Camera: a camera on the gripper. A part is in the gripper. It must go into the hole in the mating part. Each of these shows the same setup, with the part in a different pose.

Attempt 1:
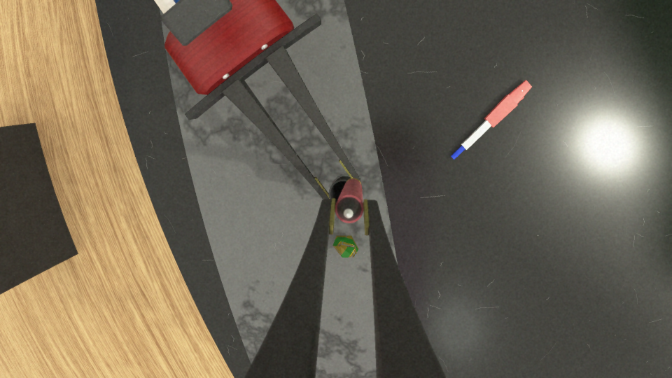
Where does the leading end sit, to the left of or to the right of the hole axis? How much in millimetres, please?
Right, 7.7 mm
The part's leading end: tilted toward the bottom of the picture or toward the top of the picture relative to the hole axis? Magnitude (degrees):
0°
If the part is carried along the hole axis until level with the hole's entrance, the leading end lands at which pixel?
(353, 184)
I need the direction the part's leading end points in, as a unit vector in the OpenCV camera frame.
[0.06, -0.09, 0.99]
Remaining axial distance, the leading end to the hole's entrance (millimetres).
Unclear when looking along the axis: about 0 to 20 mm. A side view would settle it.

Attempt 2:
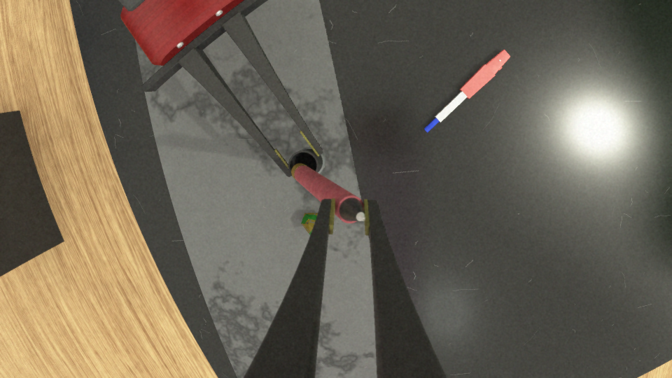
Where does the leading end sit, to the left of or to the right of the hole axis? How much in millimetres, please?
Left, 2.4 mm
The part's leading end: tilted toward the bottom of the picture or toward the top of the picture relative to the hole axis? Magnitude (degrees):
Up, 4°
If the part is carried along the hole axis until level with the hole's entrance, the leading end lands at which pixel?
(299, 171)
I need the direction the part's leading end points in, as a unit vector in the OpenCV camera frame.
[-0.29, -0.19, 0.94]
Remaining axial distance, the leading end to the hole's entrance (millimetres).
Unclear when looking along the axis: about 0 to 10 mm. A side view would settle it.

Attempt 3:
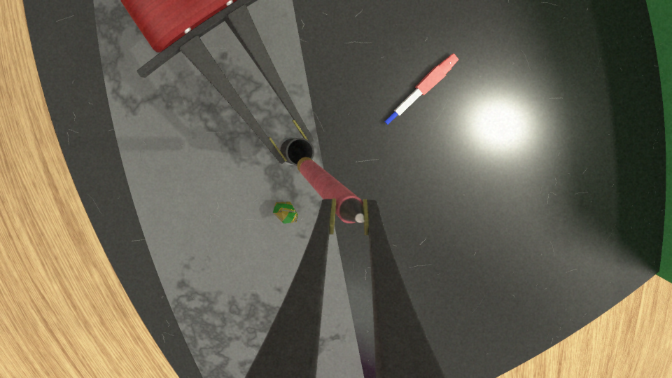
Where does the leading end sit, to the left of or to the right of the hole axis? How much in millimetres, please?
Right, 0.3 mm
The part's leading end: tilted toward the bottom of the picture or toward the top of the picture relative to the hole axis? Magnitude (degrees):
Up, 6°
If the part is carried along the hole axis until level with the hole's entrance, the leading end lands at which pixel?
(300, 163)
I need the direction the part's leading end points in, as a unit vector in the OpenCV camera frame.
[-0.25, -0.23, 0.94]
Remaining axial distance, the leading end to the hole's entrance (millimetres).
Unclear when looking along the axis: about 1 to 30 mm. A side view would settle it.

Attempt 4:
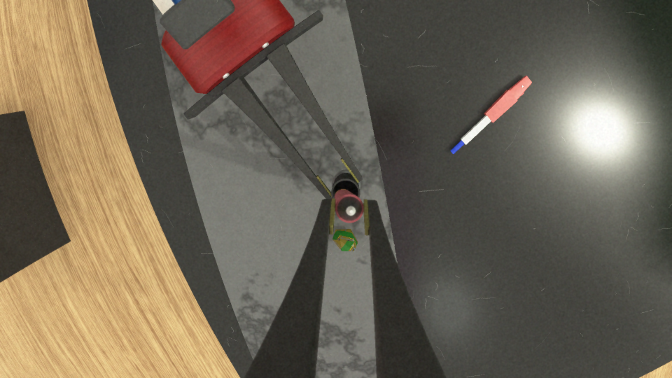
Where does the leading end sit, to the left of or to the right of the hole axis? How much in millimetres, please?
Left, 1.8 mm
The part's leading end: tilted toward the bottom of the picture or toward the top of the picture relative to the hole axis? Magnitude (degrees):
Down, 7°
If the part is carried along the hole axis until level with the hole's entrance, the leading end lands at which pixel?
(343, 194)
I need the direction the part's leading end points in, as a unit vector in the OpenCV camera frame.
[-0.01, -0.02, 1.00]
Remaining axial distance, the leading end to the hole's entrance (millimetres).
Unclear when looking along the axis: about 0 to 21 mm. A side view would settle it.

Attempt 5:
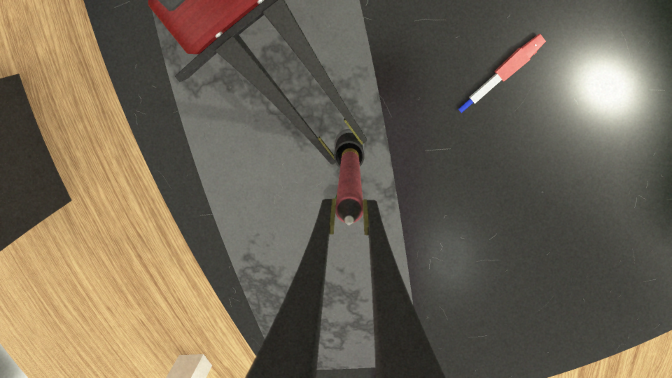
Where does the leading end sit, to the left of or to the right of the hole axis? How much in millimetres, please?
Right, 0.7 mm
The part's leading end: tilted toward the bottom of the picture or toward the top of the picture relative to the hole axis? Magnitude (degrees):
0°
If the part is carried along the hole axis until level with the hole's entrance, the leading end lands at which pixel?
(350, 156)
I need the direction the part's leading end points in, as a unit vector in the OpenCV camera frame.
[0.04, -0.29, 0.96]
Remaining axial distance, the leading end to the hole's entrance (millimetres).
Unclear when looking along the axis: about 0 to 9 mm. A side view would settle it.

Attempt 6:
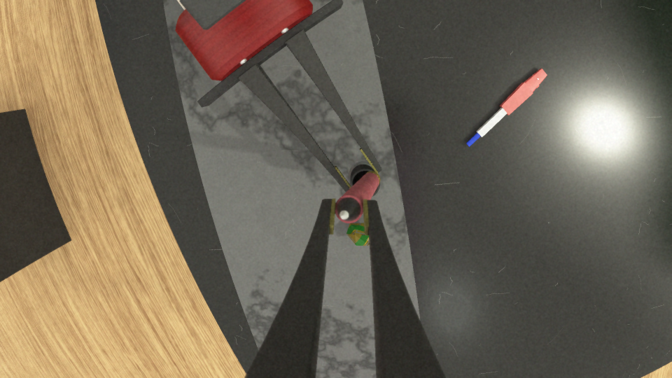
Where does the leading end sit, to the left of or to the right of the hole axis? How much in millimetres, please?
Right, 4.4 mm
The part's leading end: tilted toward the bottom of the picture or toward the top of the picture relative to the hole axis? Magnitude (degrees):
0°
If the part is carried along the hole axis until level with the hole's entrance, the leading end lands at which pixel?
(371, 178)
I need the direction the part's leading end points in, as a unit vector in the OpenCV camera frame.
[0.18, -0.14, 0.97]
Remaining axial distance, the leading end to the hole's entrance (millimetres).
Unclear when looking along the axis: about 0 to 15 mm. A side view would settle it.

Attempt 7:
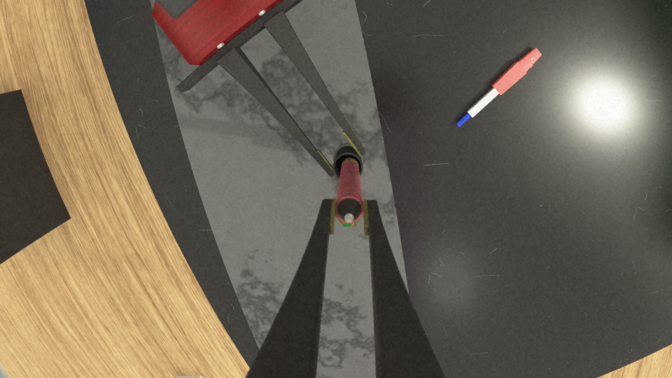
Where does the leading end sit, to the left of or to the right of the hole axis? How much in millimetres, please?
Right, 1.5 mm
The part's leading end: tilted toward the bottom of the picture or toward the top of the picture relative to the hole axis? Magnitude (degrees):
0°
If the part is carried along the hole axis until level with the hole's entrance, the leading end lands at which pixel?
(350, 166)
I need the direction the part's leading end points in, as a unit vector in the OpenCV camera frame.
[0.04, -0.23, 0.97]
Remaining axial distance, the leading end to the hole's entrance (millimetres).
Unclear when looking along the axis: about 0 to 9 mm. A side view would settle it.

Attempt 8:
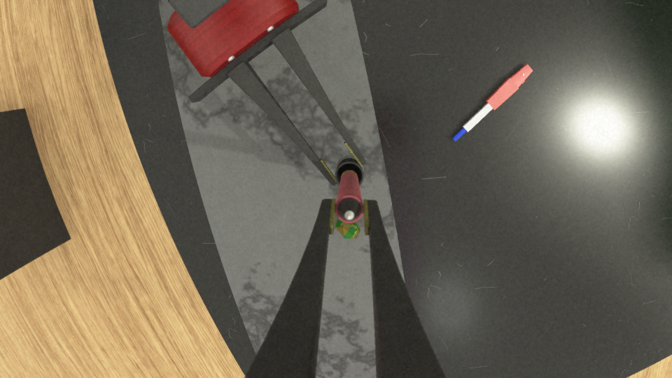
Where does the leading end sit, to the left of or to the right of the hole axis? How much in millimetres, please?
0.0 mm
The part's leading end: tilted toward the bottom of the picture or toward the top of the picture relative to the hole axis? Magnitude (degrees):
0°
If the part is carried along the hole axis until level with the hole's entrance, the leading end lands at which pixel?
(349, 176)
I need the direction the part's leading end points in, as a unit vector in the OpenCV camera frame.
[0.04, -0.15, 0.99]
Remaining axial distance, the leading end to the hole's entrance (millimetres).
Unclear when looking along the axis: about 0 to 23 mm. A side view would settle it.
